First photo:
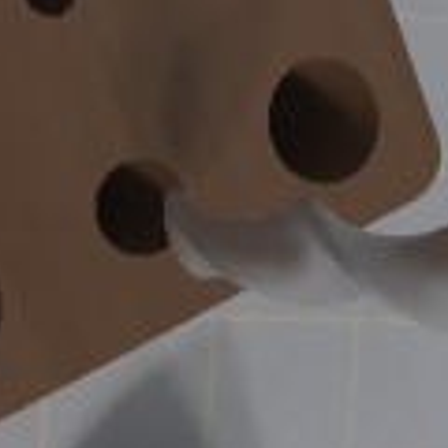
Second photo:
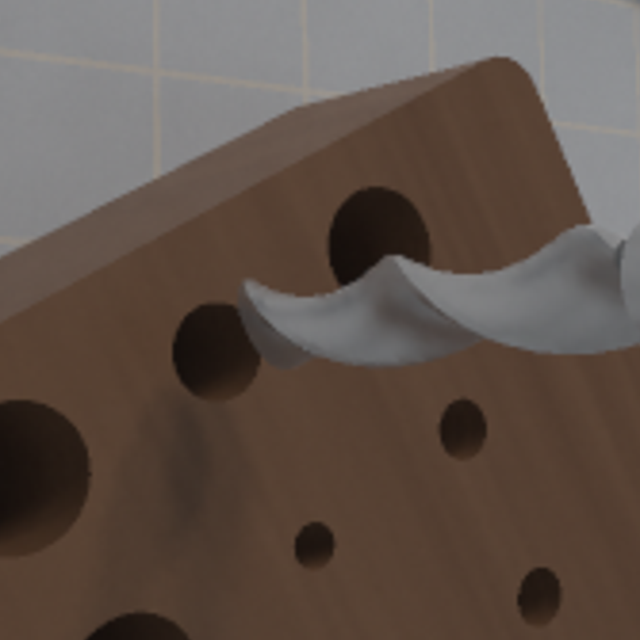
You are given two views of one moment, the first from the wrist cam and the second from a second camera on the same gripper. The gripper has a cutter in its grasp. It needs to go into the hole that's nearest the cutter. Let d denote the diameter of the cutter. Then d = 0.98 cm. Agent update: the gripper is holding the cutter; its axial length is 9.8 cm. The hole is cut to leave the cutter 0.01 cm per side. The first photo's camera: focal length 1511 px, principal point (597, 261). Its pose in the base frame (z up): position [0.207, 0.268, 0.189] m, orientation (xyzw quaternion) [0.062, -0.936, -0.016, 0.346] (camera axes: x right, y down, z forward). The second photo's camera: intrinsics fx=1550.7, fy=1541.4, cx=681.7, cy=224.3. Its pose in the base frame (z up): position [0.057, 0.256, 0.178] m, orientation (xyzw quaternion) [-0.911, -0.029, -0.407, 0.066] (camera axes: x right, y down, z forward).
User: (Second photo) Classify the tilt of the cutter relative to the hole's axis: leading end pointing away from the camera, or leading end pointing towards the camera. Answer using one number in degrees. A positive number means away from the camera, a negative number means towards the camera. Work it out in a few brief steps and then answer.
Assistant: Leading end at (266, 325)
30 mm back along its center line: (456, 303)
If it were straight, that would be at (471, 305)
The difference has a component of 14.3 px towards the camera
At about 9.29 px/mm, that's 14.3 / 9.29 = 1.5 mm
Its back end leans asin(1.5 / 30) = 3° that way, so its leading end points away from the camera
Answer: 3
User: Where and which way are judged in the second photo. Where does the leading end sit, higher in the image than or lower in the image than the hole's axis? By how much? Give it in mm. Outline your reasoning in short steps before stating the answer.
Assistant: Leading end at (266, 325), hole at (217, 351)
Gap along the axis ≈ 9.9 mm
Pushed straight in, it lands at (210, 330)
Its miss has a component of 21.8 px up in the image
Scale that way ≈ 9.93 px/mm
Offset = 21.8 / 9.93 = 2.2 mm
Answer: Higher, 2.2 mm
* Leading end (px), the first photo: (190, 234)
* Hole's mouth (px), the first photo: (142, 207)
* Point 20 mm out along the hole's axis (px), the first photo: (232, 217)
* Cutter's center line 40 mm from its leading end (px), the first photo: (436, 268)
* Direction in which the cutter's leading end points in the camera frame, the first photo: [-0.68, -0.08, 0.73]
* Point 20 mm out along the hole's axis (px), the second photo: (336, 342)
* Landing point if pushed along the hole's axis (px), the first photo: (148, 228)
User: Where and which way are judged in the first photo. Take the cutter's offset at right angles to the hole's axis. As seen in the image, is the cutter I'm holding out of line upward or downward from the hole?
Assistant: downward
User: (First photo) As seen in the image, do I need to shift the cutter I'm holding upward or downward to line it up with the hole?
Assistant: upward
